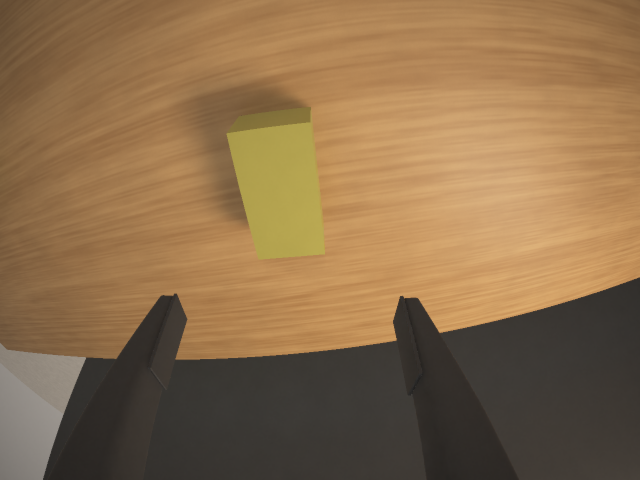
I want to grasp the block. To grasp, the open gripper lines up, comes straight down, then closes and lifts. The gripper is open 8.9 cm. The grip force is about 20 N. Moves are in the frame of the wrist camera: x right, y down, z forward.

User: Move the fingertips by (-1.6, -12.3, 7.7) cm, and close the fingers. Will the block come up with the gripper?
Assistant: No
